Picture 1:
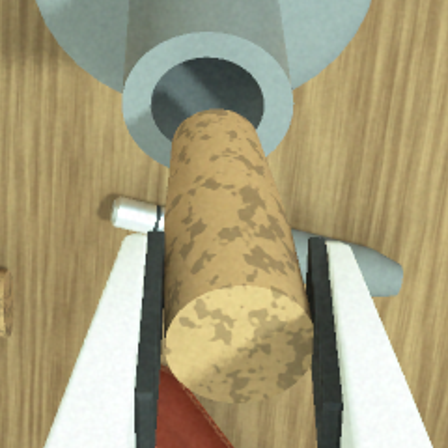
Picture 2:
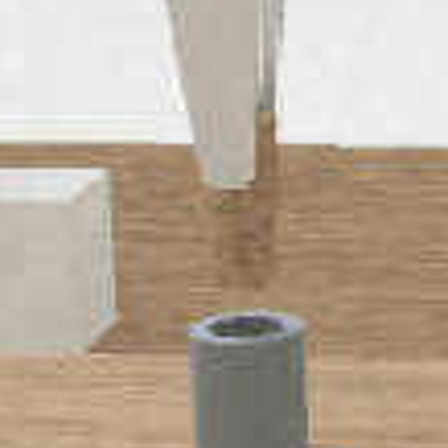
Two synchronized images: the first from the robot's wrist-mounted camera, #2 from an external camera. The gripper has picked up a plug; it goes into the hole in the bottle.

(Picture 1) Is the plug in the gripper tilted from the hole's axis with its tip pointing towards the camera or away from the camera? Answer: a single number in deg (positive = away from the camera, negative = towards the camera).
0
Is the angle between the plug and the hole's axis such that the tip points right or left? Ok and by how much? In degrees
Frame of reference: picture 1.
Left, 3°
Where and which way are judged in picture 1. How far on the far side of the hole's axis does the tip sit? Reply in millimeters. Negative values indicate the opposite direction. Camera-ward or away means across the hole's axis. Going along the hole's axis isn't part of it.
0.1
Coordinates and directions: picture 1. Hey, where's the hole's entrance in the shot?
[207, 105]
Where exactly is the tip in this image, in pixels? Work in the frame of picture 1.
[215, 145]
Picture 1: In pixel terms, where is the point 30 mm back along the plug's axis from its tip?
[239, 342]
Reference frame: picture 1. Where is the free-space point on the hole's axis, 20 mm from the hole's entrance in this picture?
[211, 215]
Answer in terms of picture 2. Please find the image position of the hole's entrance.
[246, 327]
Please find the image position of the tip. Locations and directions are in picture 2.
[245, 283]
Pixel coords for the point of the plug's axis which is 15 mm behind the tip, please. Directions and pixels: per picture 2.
[241, 202]
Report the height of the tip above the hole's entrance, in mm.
7.8 mm
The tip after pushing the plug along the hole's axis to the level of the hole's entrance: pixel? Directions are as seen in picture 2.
[247, 325]
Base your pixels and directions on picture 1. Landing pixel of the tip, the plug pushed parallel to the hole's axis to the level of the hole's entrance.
[213, 105]
